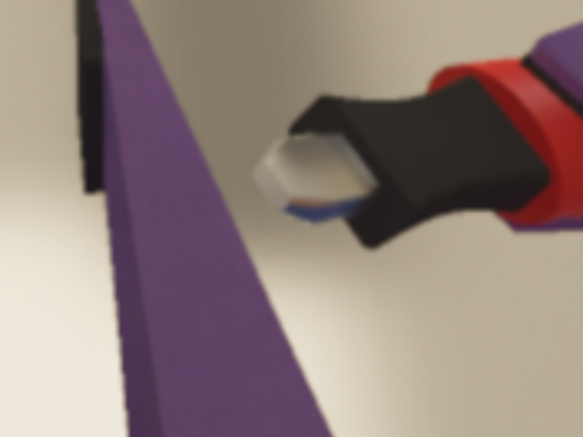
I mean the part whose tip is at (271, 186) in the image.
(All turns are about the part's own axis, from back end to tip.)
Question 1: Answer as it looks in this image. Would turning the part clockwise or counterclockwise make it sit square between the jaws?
Counterclockwise
